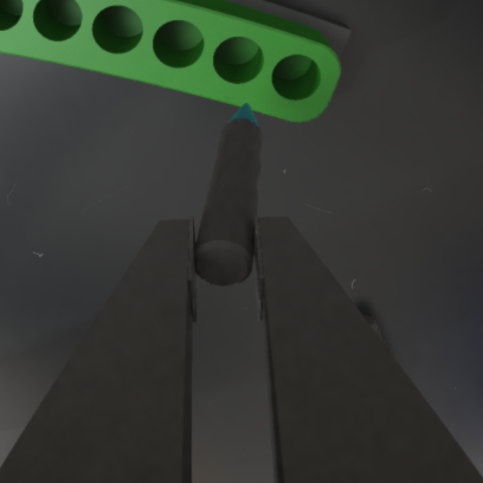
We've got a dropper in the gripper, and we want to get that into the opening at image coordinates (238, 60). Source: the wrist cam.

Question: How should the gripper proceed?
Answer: Swing the dropper's tail end 7 degrees to the right, pivoting on its tip. Shift the dropper 9.0 mm toward the viewer. Then slide it straight in.

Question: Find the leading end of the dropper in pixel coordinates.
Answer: [246, 106]

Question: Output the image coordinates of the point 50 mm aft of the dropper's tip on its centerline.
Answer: [233, 192]

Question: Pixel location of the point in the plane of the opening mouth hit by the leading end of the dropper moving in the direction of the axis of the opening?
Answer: [243, 84]
